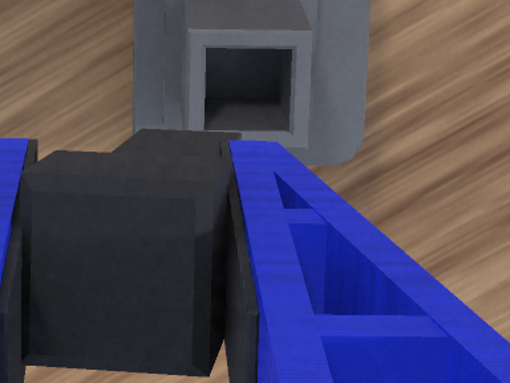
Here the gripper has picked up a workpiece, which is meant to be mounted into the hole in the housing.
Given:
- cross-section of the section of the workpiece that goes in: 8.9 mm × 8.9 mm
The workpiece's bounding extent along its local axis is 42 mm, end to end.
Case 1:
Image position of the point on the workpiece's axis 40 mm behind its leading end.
(116, 271)
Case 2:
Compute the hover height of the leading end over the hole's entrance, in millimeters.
30.4 mm
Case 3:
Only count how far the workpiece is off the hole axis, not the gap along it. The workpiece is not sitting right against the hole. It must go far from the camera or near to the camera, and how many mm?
Far from the camera, by 2.1 mm.
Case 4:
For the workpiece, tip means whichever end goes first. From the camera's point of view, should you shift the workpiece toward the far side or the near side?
The far side
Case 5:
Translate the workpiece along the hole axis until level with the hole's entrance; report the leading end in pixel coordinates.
(180, 82)
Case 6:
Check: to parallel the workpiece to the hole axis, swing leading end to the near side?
yes
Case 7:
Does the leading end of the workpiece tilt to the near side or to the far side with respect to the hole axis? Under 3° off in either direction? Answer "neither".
far side
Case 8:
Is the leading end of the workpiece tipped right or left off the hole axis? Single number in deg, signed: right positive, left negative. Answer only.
7
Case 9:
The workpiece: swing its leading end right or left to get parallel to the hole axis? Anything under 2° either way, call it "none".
left
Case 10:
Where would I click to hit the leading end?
(190, 180)
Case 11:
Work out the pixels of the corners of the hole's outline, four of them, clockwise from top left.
(206, 49), (292, 50), (289, 132), (204, 131)
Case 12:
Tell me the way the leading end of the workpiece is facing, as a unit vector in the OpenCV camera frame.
[0.16, -0.04, 0.99]
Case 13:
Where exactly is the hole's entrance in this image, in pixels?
(248, 91)
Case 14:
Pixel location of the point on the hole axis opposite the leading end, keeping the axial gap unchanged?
(271, 190)
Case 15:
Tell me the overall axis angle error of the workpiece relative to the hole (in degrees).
14°
